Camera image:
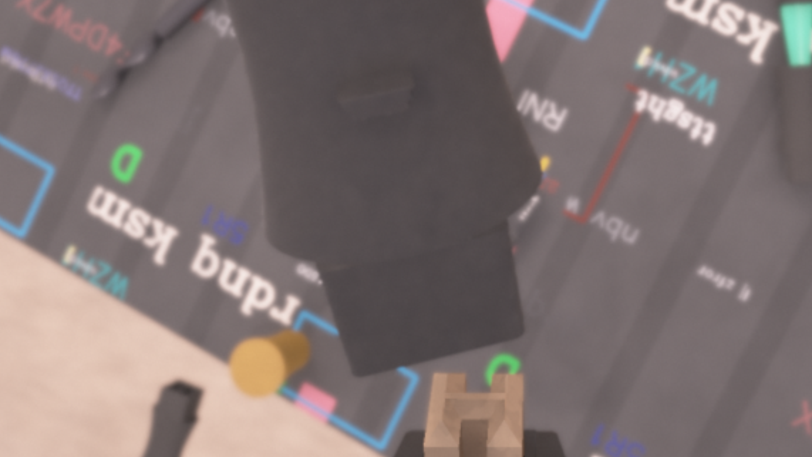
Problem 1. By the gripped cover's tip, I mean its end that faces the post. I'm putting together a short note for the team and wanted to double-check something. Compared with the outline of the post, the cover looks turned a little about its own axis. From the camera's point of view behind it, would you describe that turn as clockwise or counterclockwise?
Counterclockwise

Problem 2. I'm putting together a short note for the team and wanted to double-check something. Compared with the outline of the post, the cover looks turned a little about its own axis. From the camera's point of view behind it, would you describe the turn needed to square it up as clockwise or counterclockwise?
Clockwise

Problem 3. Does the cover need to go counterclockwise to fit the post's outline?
No

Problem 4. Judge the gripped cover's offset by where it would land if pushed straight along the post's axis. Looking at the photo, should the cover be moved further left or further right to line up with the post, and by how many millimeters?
Further right, 4 mm

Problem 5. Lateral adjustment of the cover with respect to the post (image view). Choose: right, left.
Right

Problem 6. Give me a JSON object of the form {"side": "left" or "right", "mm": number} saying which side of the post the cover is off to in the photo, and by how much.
{"side": "left", "mm": 4}

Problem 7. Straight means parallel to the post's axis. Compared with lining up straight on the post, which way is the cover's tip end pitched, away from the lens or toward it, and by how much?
Away from the lens, 3°

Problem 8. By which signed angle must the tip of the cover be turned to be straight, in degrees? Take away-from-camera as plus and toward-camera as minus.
-3°

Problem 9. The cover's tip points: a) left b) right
b
